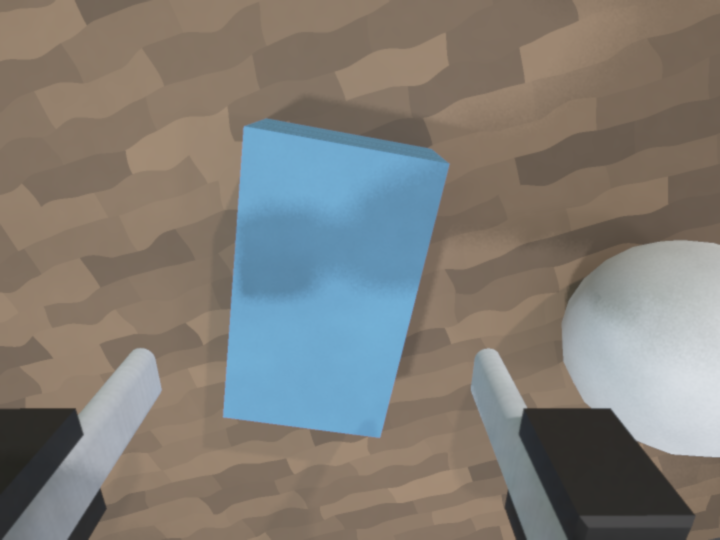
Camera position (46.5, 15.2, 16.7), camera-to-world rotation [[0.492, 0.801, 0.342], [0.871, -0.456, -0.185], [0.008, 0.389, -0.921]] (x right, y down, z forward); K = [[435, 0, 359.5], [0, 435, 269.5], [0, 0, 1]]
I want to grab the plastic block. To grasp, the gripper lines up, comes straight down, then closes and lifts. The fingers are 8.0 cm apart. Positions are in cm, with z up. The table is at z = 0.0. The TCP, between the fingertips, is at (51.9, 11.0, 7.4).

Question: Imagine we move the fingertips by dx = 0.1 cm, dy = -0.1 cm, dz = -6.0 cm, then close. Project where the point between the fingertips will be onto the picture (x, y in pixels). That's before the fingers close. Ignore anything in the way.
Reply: (328, 281)

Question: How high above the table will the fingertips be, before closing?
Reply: 1.4 cm

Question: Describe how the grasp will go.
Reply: It's held firmly, and lifts cleanly.

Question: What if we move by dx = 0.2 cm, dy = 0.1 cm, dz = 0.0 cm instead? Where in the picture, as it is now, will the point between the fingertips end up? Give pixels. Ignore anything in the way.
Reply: (322, 374)
